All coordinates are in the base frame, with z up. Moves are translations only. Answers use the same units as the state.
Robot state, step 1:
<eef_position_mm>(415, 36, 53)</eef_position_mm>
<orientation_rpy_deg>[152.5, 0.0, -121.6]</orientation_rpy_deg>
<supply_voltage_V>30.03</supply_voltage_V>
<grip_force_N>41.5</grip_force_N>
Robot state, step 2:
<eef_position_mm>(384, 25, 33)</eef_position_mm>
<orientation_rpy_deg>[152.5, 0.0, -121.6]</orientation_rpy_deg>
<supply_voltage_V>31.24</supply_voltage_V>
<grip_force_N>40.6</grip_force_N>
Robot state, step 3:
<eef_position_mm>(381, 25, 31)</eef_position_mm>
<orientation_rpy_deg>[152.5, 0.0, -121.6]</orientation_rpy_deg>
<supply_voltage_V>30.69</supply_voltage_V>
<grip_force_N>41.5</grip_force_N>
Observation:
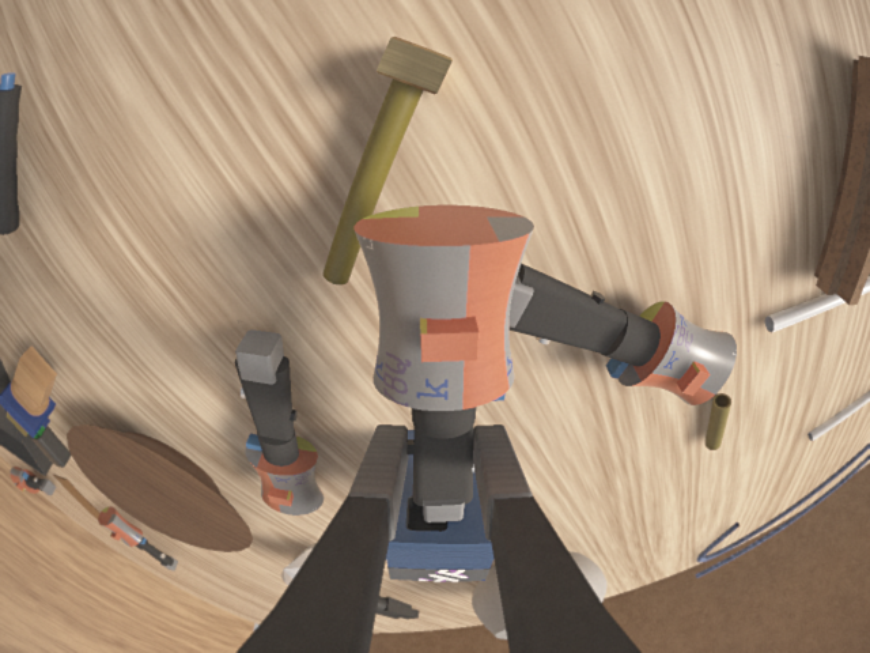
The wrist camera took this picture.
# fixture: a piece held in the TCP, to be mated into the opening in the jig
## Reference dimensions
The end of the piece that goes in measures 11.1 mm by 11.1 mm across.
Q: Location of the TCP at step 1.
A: (415, 36, 53)
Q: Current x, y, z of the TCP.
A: (381, 25, 31)
